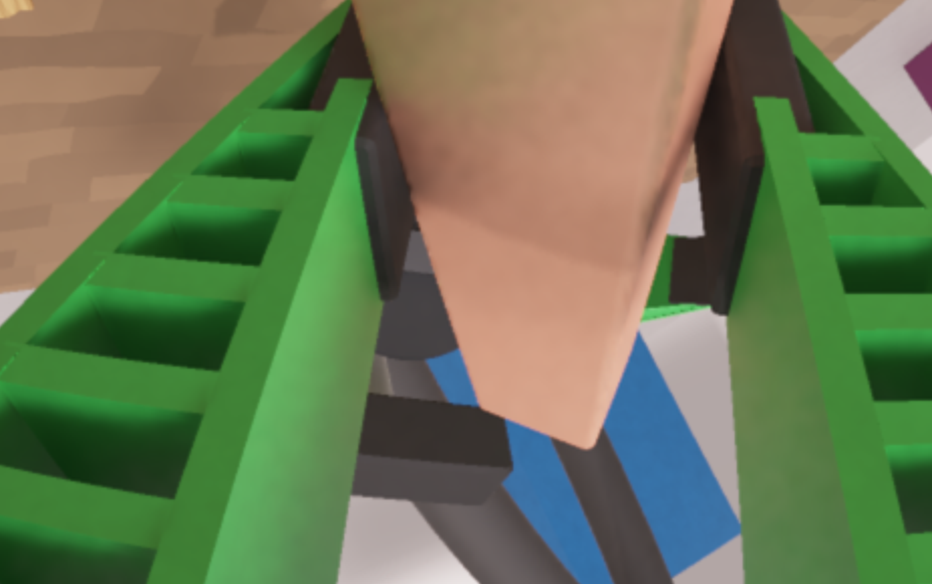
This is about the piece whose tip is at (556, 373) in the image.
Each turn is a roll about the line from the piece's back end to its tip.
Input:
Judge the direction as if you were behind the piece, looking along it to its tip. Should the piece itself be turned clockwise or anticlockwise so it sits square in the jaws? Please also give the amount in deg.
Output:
19.3° anticlockwise

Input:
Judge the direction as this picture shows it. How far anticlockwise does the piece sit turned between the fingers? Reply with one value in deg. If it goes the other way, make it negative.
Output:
-19.3
